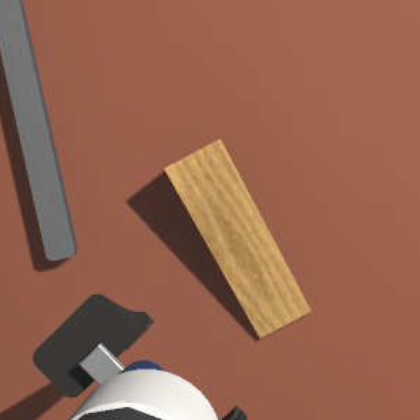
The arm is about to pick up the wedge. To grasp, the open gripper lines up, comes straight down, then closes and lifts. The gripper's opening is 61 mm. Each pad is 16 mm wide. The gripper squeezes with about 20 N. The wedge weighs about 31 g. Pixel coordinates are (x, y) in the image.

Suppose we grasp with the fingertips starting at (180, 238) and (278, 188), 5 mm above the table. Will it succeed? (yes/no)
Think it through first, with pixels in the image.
Way in: clear.
The fingers overlap it by 15 mm from their tips.
Width at the pads: 31 mm
Once gripped, the pads press on it head-on.
Weight: about 31 g
Center of mass: (227, 216), 1 mm horizontally from the middle of where it's gripped
The pads can hold that.
Answer: yes
